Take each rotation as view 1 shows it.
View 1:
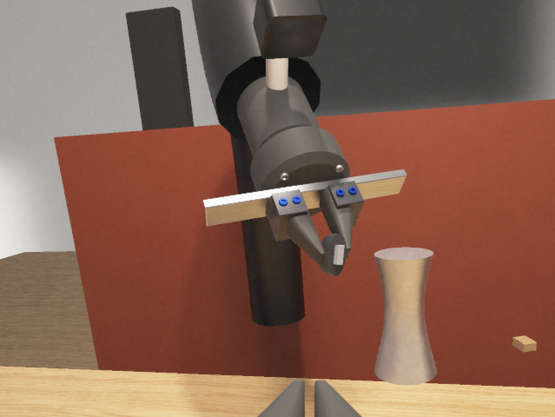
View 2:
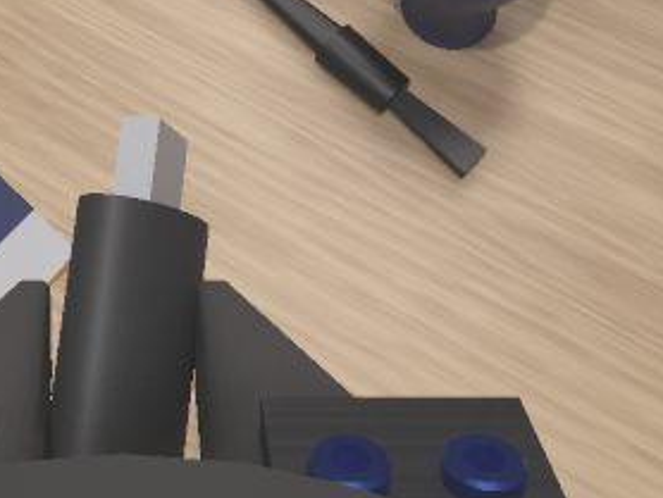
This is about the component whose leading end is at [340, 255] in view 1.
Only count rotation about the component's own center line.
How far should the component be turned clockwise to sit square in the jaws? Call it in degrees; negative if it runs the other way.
-16
